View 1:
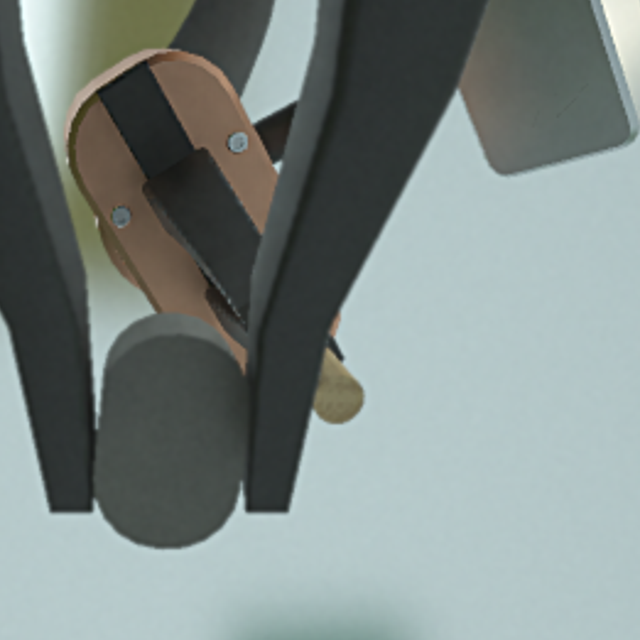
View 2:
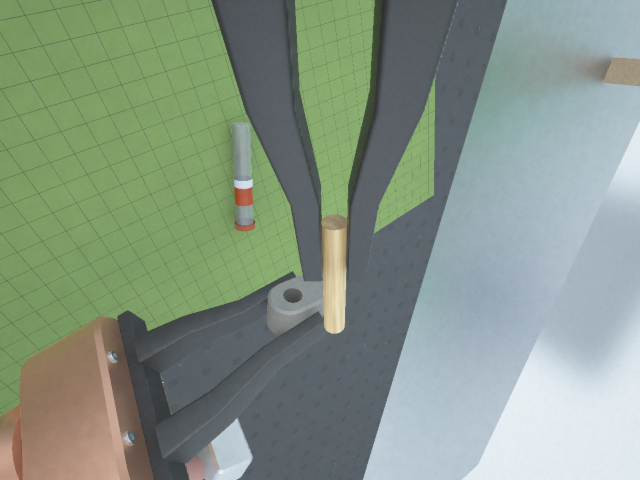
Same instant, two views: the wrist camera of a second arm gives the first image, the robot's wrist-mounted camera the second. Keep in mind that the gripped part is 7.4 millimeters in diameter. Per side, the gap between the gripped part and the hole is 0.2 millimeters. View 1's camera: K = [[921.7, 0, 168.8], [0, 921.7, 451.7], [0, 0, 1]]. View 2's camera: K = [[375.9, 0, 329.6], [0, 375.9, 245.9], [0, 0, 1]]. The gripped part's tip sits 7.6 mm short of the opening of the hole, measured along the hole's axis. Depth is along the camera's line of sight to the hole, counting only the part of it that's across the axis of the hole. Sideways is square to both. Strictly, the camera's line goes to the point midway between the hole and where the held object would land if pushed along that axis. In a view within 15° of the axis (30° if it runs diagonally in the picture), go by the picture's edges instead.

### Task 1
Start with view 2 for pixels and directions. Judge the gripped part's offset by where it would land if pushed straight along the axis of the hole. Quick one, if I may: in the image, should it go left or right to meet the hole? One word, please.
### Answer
left
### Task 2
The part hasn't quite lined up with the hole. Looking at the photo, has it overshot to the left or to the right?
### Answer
It has overshot to the right.
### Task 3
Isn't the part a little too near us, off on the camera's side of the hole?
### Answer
Yes
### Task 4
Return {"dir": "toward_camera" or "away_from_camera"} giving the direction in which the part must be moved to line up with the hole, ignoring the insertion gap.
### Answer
{"dir": "away_from_camera"}
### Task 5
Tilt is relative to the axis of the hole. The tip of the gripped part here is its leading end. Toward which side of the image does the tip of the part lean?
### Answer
Right
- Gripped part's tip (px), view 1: [339, 400]
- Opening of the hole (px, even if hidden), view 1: [170, 387]
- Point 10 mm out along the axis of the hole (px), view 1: [167, 370]
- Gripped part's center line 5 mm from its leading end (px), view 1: [329, 387]
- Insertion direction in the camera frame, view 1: [0.05, 0.30, -0.95]
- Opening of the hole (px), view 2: [292, 295]
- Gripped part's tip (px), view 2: [334, 325]
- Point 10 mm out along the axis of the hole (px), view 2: [294, 278]
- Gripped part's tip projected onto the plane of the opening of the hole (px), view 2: [331, 337]
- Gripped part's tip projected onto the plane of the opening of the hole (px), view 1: [351, 414]
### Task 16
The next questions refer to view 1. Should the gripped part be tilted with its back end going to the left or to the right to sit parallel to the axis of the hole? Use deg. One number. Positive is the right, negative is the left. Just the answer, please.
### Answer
+0.7
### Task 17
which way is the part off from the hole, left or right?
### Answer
right
